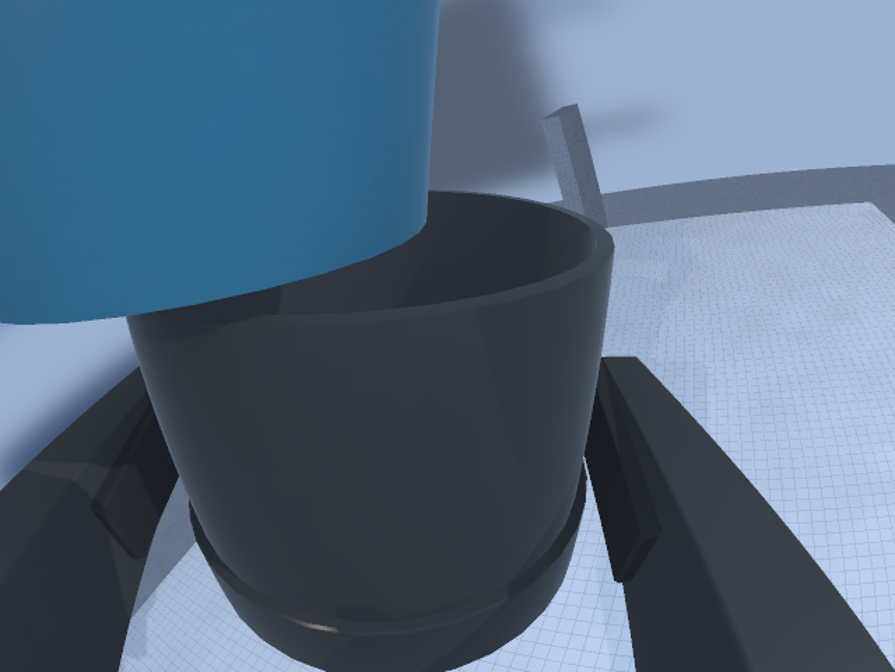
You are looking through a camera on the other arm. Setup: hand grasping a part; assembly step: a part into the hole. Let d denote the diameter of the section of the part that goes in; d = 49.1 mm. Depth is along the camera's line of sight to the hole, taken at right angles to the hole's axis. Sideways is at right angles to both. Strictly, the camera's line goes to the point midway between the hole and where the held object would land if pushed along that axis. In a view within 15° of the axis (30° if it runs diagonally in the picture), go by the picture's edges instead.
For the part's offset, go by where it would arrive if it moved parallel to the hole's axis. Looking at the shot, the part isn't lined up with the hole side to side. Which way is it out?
Left
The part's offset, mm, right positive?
-18.9 mm
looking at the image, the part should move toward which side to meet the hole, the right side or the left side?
the right side
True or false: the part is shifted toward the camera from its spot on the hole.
True
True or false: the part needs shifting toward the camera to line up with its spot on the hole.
False
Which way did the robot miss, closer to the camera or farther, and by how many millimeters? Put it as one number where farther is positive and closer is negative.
-2.2 mm
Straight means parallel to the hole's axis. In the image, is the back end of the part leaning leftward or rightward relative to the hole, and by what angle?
Rightward, 2°
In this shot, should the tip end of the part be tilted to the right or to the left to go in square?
It should be tilted to the right.
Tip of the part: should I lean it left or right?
Right.
